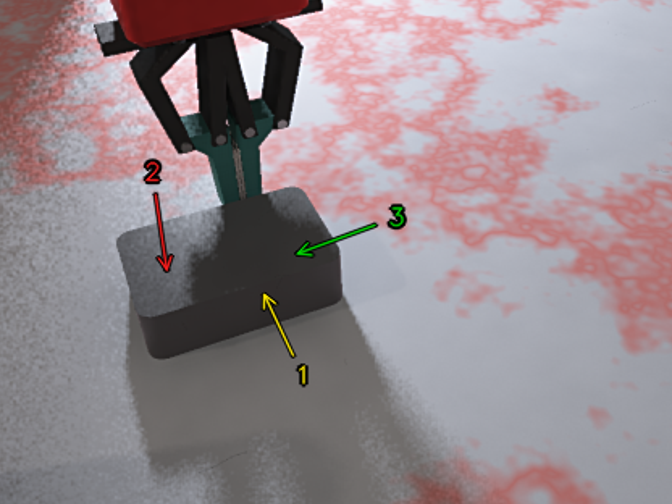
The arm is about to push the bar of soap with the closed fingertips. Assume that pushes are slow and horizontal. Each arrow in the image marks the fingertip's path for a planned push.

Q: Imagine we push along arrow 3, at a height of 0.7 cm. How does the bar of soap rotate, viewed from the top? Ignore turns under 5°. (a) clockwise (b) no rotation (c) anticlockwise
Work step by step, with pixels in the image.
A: The push goes from [375, 225] to [297, 253].
In the image, it goes mostly left.
The center of mass is at [230, 267]. Projected to the push's height, it's at [232, 277].
The push's line passes through the center of mass.
Pushing left, through the center of mass, slides it with almost no turn.
Answer: b
